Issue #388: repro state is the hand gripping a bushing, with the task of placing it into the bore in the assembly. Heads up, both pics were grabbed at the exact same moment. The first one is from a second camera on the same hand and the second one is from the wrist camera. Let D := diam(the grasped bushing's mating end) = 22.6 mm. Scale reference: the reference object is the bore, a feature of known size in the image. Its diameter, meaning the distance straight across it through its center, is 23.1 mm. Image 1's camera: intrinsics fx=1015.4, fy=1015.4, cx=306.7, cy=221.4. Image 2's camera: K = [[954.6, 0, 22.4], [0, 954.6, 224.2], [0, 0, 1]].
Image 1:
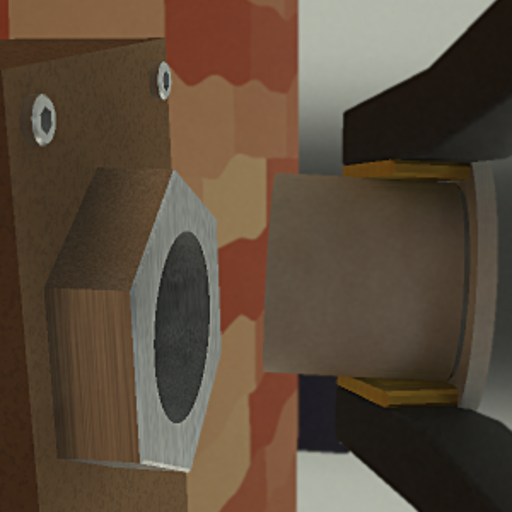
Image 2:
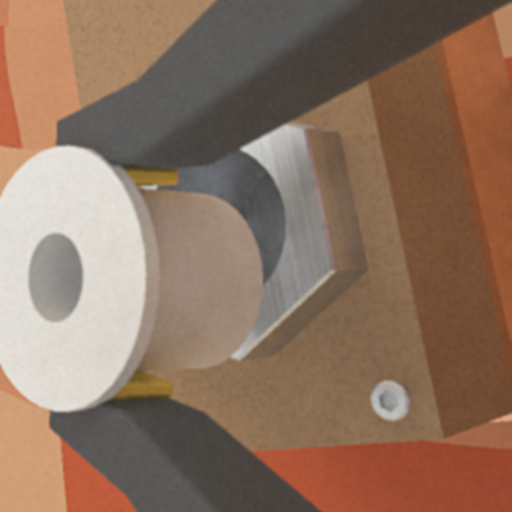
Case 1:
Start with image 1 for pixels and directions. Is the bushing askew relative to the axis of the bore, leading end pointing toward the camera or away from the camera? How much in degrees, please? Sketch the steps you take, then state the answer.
If it were straight, the bushing would be seen about 78° from end-on
It's seen about 88° from end-on
Its tail end leans 88 - 78 = 10° away from the camera, so its leading end points toward the camera
Final answer: 10° toward

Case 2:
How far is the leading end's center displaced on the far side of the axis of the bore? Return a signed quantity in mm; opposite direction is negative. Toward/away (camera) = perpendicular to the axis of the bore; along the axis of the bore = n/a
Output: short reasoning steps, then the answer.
Image 1: leading end at (270, 272), bore at (184, 326)
Image 2: leading end at (194, 280), bore at (212, 226)
Let g be the gap along the axis, d the offset away from image 1's camera, and s the offset downward in image 1
s ≈ -6.7 mm
In image 1 it looks 9.4 mm out along the axis: 0.96 g + 0.28 d + 0.01 s = 9.4
In image 2 it looks 2.2 mm out along the axis: 0.55 g + 0.83 d - 0.07 s = 2.2
Solving: g = 11.5 mm, d = -5.5 mm
Final answer: -5.5

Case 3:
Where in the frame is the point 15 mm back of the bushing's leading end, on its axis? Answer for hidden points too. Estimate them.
(401, 279)

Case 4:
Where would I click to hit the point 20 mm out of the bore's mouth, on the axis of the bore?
(348, 333)

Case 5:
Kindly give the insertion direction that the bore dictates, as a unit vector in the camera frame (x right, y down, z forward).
[-0.99, -0.02, 0.17]

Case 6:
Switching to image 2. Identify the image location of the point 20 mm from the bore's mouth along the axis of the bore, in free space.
(124, 223)

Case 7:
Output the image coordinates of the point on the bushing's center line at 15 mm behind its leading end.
(107, 278)

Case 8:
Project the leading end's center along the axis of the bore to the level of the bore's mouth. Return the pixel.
(241, 278)

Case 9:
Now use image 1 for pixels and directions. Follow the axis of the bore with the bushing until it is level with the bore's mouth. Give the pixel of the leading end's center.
(173, 268)

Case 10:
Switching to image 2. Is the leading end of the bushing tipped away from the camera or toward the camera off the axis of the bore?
Toward
